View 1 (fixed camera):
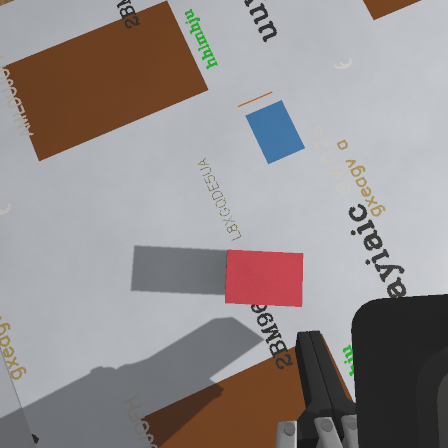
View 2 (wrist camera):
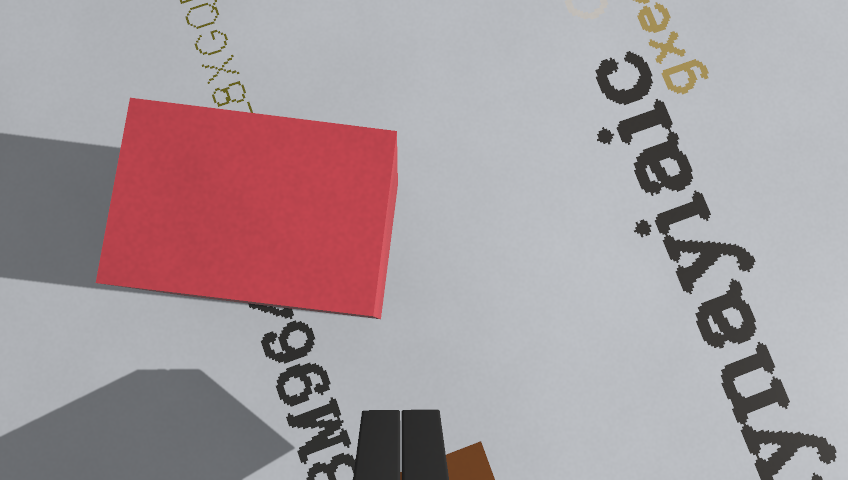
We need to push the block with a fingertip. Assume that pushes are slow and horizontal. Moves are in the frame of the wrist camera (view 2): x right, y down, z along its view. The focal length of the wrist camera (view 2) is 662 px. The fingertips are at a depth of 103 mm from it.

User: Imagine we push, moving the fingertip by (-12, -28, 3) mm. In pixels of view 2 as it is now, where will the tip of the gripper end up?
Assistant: (330, 268)

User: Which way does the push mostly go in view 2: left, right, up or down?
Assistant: up

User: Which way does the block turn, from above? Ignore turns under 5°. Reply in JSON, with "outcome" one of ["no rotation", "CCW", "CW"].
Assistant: {"outcome": "CCW"}

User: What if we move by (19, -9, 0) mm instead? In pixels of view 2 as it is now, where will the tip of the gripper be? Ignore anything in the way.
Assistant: (519, 387)
